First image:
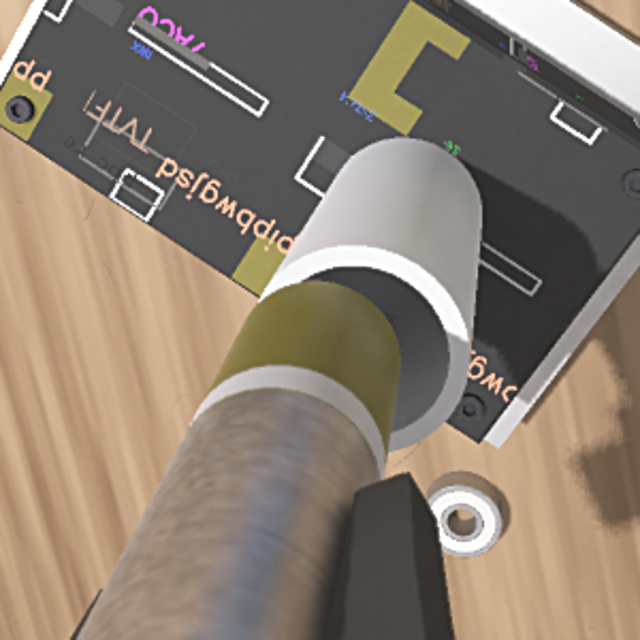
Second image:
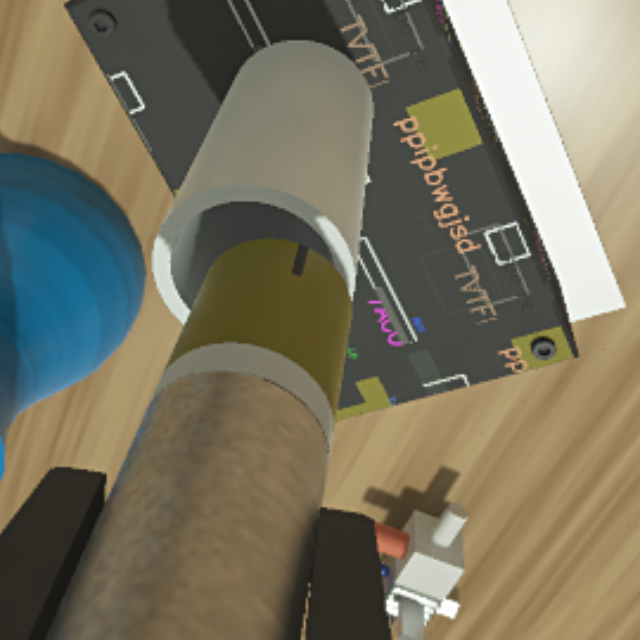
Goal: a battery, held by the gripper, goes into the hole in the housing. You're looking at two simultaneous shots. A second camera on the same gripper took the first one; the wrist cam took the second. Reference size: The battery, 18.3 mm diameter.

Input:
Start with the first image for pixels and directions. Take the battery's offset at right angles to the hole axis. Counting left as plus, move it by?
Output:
-3.9 mm

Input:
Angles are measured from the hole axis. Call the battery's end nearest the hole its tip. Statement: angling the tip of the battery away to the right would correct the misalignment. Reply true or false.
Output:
true
